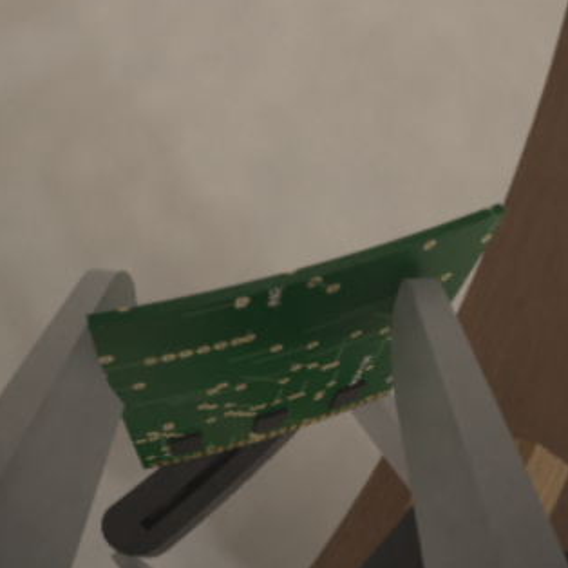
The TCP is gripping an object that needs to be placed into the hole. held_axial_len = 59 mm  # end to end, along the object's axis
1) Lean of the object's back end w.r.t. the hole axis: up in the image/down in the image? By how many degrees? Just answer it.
Up, 3°

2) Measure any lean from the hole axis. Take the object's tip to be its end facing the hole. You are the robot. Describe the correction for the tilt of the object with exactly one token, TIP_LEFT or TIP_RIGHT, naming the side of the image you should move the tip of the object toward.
TIP_RIGHT

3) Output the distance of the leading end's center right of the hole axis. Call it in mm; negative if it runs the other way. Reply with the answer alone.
7.2

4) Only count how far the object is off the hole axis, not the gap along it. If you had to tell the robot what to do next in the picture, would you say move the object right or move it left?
I'd say move it left.

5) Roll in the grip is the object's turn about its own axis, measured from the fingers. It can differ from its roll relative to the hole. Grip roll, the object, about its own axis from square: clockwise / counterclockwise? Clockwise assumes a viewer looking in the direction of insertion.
Counterclockwise

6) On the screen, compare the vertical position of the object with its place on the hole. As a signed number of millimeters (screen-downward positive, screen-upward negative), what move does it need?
+1.5 mm

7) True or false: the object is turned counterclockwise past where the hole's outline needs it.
False
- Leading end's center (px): (270,433)
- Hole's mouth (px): (231,451)
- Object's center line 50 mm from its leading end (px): (313,310)

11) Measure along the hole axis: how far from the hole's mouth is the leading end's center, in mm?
Can't tell exactly from nearly end-on: probably 3 to 16 mm. A look from the side would settle it.
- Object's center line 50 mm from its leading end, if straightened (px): (296,332)
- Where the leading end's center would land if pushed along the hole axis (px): (267,446)
